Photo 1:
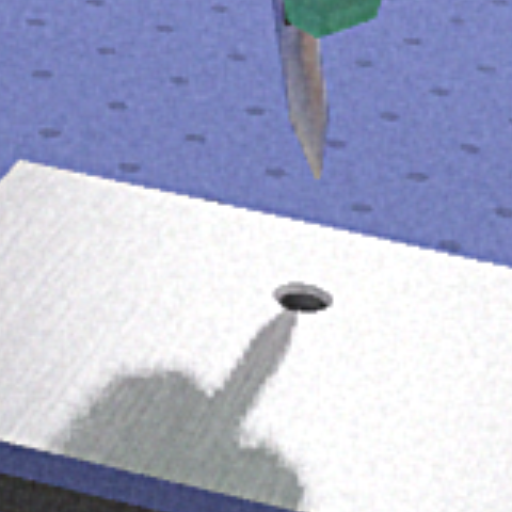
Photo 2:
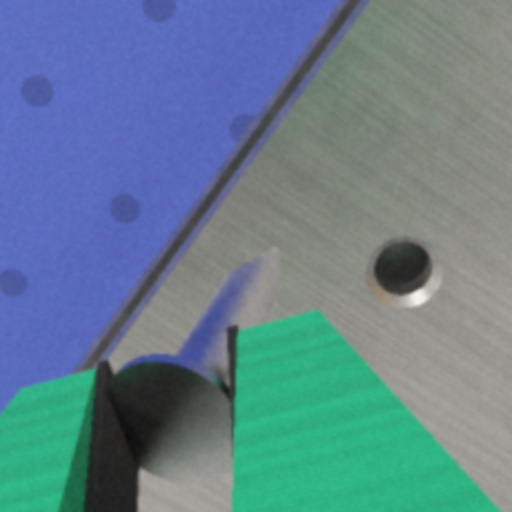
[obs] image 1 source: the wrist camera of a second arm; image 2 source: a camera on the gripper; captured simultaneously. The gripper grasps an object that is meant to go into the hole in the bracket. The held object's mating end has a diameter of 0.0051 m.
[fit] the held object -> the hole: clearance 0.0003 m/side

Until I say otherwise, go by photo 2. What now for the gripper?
Tilt the object's tail end 19 deg to the right and 5 deg toward the viewer, pivoting on its tip. Move the object 11.3 mm to the right and 8.2 mm away from the viewer. Then guide it straight in.
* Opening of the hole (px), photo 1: [302, 297]
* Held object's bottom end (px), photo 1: [317, 178]
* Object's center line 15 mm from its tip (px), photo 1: [300, 53]
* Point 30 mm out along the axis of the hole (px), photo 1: [332, 53]
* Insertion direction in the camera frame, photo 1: [-0.12, 0.81, 0.58]
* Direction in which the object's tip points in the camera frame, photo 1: [0.13, 0.92, 0.37]
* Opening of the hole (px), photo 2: [404, 272]
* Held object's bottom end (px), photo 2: [275, 250]
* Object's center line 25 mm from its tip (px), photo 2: [179, 409]
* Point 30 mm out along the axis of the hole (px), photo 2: [448, 421]
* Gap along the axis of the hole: 8.7 mm
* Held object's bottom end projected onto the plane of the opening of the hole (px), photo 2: [273, 217]
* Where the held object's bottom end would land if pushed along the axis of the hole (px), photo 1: [310, 243]
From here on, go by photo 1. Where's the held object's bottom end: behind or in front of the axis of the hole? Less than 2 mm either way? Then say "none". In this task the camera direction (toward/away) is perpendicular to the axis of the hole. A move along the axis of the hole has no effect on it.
Behind
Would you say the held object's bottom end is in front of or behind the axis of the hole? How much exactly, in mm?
Behind, 14.0 mm
